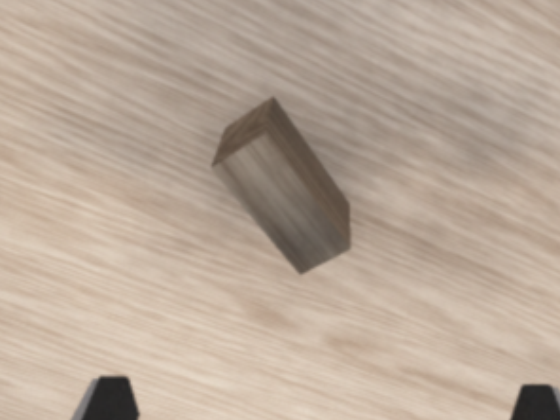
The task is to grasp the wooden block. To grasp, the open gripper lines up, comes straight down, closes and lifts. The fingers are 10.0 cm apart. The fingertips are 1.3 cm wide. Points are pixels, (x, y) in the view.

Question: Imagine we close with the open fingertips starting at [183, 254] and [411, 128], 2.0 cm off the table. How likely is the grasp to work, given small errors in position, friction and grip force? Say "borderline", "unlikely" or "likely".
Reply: likely
